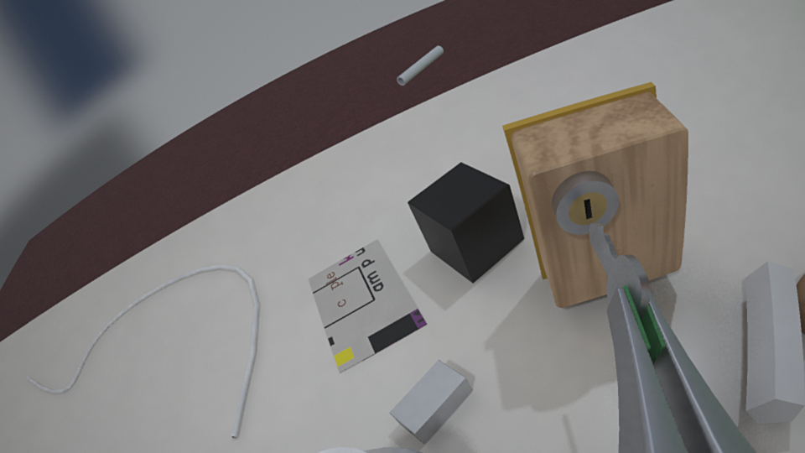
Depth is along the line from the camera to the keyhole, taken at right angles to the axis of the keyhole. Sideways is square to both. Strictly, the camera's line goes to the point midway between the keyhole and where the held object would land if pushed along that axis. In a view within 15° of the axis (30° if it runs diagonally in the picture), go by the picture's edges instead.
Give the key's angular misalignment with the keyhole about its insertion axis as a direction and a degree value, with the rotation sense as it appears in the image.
clockwise 21 deg
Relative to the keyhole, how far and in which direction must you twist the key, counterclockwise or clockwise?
Twist it 21° counterclockwise.
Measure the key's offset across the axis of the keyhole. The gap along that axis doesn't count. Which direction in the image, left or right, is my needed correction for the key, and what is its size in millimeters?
Right, 1.2 mm
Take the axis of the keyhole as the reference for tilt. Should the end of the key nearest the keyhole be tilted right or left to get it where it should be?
right
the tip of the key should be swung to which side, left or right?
right
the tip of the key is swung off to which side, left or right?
left
